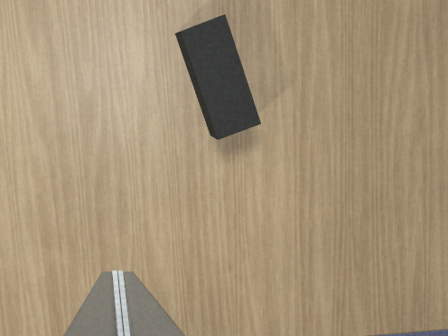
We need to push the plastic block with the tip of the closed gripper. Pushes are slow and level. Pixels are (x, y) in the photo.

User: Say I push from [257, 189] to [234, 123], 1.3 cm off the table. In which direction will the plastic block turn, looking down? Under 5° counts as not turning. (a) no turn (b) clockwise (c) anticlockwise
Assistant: a
